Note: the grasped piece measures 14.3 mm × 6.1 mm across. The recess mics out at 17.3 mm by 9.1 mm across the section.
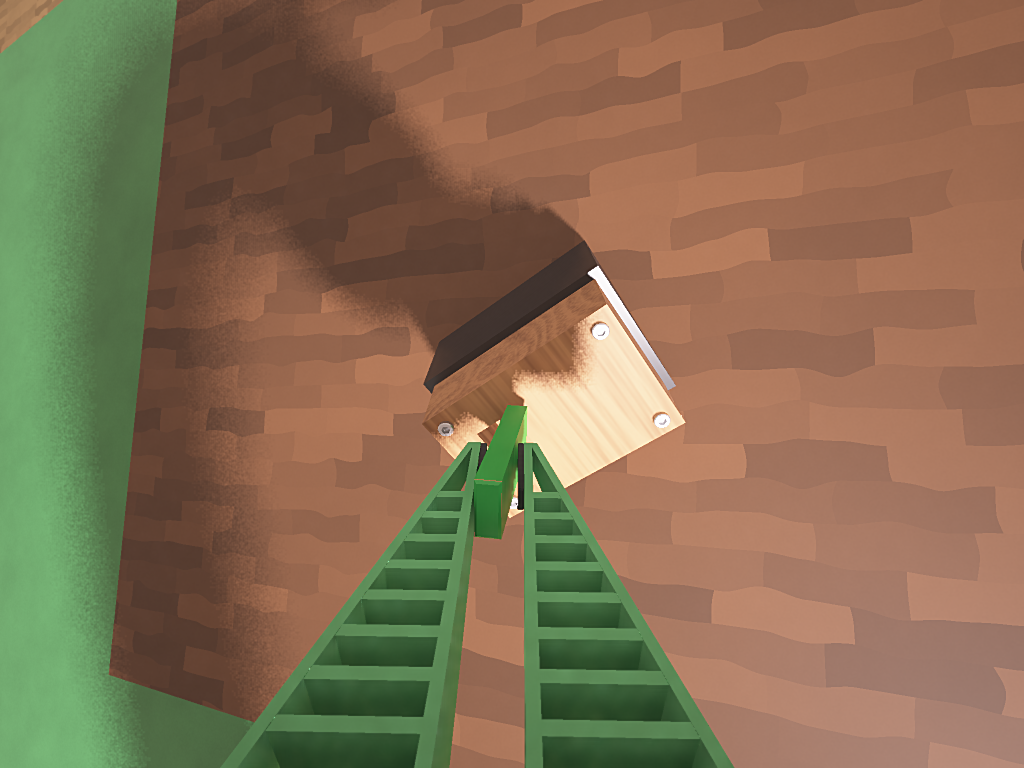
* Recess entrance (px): (504, 445)
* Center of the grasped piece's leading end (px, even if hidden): (517, 426)
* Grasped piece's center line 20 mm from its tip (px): (507, 454)
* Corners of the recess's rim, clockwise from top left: (476, 434), (499, 419), (531, 456), (508, 469)
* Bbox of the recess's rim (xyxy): [476, 419, 531, 469]
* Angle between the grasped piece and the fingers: 12.2°
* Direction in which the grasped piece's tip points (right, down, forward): [0.14, -0.30, 0.94]
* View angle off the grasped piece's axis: 23.6°
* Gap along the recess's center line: 0.35 cm
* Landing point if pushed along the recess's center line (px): (517, 420)
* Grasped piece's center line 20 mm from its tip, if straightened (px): (516, 466)
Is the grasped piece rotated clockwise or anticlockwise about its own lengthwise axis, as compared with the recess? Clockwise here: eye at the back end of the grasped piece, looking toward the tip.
Clockwise
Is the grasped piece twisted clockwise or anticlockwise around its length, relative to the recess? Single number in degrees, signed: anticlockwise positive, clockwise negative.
-35.9
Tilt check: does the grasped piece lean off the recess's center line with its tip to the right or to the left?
Right
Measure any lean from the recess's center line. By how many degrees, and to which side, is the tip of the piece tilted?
7.6° to the right
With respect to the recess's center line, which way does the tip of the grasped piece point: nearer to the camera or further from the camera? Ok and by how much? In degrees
9.6° further
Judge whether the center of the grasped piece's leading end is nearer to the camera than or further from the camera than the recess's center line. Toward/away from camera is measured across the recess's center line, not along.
Nearer
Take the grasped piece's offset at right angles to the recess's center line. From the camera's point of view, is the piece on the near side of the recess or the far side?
The near side.
